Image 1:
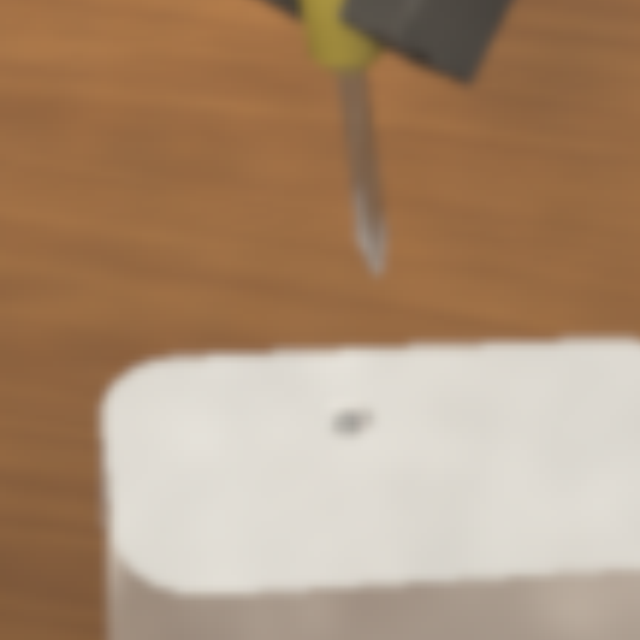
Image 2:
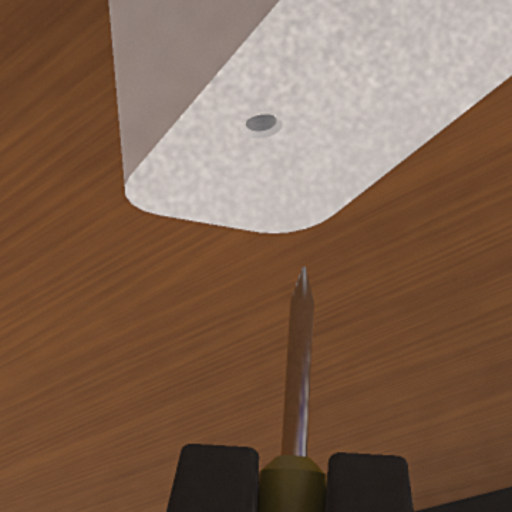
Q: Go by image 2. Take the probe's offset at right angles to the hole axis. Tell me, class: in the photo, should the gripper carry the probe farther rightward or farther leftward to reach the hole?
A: It should carry it farther leftward.

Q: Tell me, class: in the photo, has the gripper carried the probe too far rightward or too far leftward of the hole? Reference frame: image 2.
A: It has carried it too far rightward.

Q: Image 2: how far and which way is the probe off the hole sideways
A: 2.7 mm right

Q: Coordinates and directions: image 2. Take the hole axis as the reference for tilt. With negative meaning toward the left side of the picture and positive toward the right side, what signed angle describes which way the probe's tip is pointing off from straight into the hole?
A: +12°

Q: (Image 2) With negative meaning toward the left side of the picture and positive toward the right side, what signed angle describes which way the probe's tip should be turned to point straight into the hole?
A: -12°

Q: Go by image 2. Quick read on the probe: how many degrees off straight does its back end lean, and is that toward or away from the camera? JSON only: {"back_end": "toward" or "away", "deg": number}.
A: {"back_end": "away", "deg": 3}

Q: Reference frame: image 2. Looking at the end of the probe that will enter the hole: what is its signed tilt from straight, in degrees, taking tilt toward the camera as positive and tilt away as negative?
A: 3°
